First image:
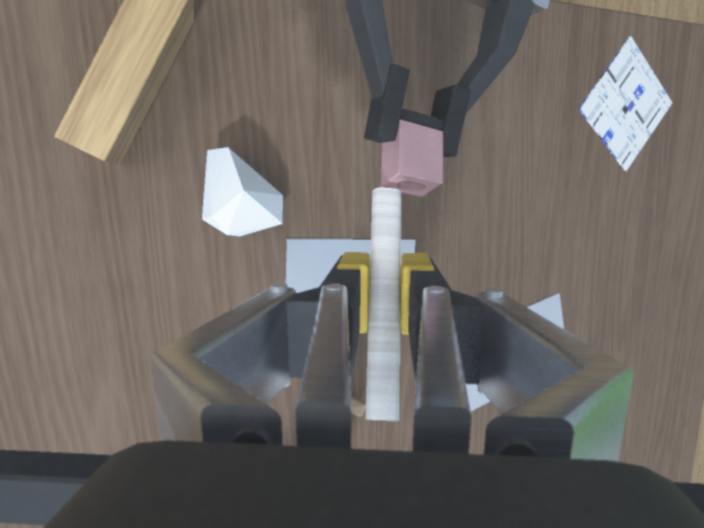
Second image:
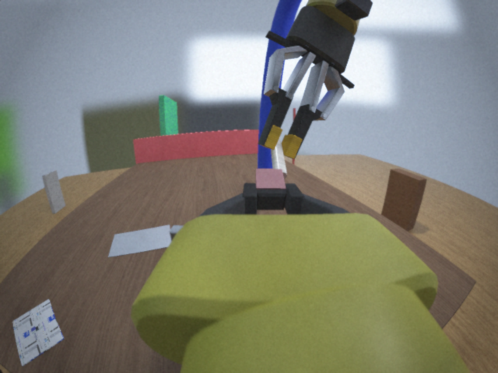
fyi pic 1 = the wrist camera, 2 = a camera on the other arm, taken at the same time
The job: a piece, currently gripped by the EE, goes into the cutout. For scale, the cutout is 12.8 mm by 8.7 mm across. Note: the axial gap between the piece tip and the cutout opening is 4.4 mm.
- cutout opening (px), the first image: (411, 186)
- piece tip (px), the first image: (386, 192)
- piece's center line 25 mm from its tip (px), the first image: (385, 249)
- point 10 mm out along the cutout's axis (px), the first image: (410, 208)
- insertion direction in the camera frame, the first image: [0.05, -0.97, 0.22]
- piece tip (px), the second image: (280, 175)
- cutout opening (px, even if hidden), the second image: (268, 176)
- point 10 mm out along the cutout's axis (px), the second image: (267, 169)
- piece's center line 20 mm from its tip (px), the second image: (278, 161)
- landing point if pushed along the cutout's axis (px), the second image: (280, 178)
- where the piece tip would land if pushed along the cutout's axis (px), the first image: (387, 182)
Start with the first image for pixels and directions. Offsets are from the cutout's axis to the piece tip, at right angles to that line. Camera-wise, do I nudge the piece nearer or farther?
farther
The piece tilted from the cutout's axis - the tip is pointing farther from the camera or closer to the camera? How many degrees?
4 deg farther
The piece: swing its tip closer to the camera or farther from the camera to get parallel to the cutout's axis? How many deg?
4 deg closer
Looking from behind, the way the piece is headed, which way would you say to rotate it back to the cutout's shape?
Clockwise.
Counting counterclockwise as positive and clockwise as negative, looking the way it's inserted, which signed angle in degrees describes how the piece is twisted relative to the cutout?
16°
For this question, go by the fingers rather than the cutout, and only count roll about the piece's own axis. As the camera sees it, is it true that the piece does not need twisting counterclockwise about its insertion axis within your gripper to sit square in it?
No
